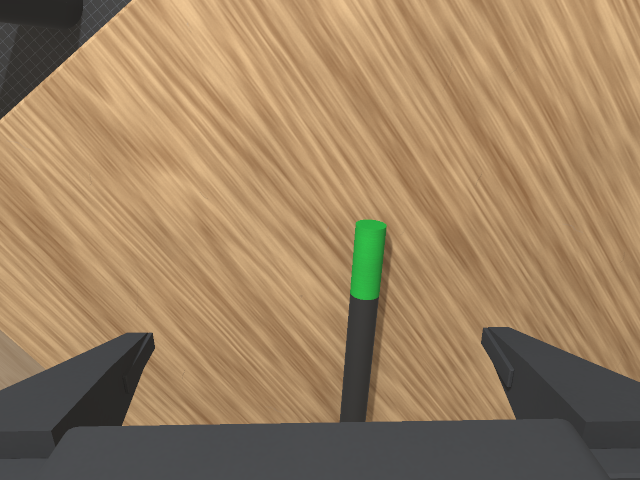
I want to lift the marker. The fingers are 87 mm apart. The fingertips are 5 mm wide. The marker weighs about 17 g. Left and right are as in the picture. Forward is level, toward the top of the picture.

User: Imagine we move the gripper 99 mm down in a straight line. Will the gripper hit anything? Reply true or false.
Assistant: false
